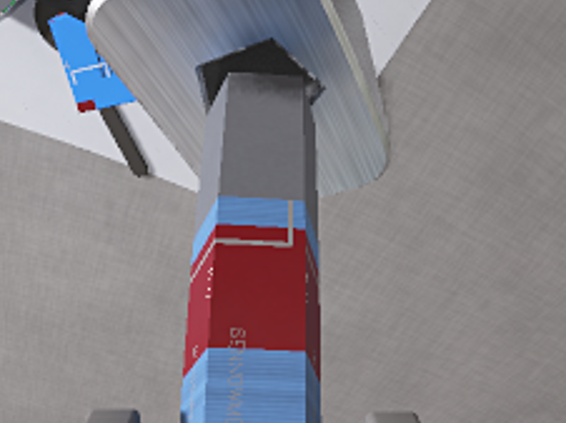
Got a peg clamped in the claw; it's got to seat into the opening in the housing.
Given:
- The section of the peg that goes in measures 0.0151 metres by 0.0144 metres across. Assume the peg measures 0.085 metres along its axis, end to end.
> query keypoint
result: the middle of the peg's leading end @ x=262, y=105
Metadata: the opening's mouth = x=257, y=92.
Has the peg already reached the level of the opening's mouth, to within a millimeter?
Yes

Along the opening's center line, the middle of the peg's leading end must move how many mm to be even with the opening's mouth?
1 mm

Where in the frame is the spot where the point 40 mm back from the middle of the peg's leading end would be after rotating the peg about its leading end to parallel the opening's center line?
x=260, y=352

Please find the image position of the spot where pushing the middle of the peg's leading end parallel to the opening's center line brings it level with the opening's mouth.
x=262, y=101

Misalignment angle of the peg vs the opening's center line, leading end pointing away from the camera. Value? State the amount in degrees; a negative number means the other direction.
-6.5

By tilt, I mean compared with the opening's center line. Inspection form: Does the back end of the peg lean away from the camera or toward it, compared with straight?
The back end leans 6.5° away from the camera.

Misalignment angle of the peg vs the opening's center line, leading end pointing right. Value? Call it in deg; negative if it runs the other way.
0.9

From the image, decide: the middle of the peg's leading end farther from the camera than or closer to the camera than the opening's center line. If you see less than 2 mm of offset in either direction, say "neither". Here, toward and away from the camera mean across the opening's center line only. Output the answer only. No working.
neither

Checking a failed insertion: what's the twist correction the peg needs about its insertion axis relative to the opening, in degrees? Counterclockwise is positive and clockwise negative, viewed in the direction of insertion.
28.4°
